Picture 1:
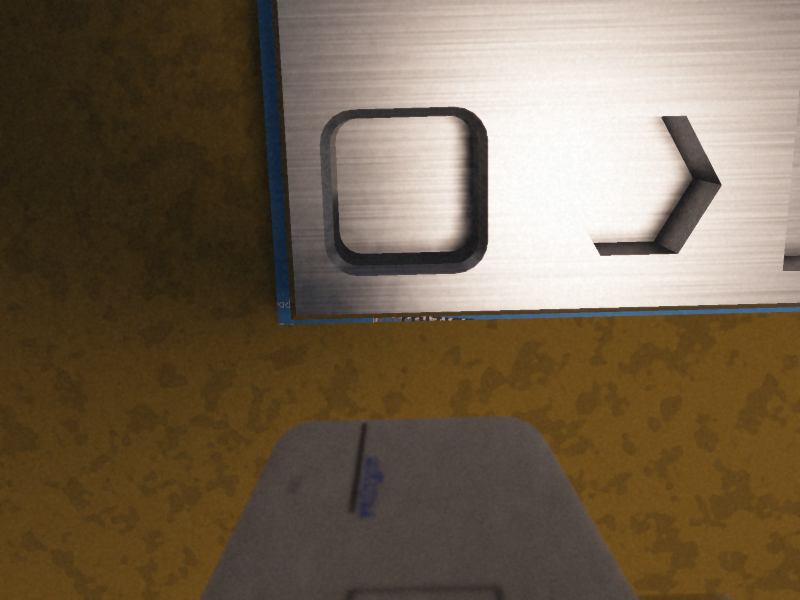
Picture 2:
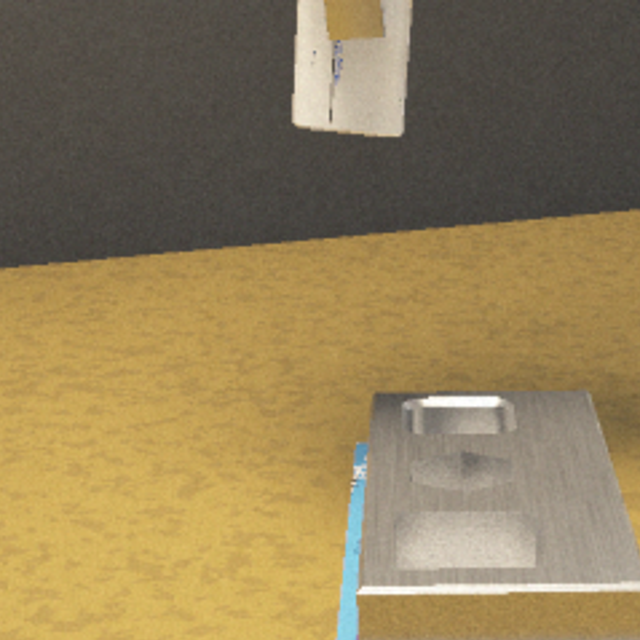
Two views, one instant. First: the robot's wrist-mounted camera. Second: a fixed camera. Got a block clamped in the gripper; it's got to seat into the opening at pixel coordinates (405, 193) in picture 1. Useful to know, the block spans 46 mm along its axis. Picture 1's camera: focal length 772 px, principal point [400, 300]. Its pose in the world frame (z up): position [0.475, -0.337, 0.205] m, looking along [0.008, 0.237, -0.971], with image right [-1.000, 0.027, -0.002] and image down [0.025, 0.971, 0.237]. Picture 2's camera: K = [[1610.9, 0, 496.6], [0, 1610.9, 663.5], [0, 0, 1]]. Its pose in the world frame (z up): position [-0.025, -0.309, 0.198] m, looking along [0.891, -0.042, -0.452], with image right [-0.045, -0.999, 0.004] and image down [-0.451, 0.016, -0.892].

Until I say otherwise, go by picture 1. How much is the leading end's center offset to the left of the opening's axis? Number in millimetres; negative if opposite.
0
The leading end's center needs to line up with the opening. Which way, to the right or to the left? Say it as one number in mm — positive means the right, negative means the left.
0
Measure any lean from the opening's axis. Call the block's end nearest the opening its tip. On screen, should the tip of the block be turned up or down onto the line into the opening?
up
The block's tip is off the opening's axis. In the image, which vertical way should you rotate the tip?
Up
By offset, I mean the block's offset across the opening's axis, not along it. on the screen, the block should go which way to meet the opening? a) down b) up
b
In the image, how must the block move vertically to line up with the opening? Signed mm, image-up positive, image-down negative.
+32 mm
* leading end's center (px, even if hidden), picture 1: [412, 548]
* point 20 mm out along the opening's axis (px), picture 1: [405, 204]
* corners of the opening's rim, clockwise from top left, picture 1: [327, 119], [479, 115], [479, 264], [334, 268]
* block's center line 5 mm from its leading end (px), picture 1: [412, 569]
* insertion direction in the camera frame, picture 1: [0.00, -0.24, 0.97]
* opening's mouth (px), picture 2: [458, 415]
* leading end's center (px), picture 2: [348, 124]
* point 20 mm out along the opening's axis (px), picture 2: [458, 354]
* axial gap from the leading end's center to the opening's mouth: 90 mm
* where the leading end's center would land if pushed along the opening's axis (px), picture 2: [359, 415]
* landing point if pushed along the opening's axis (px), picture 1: [406, 333]
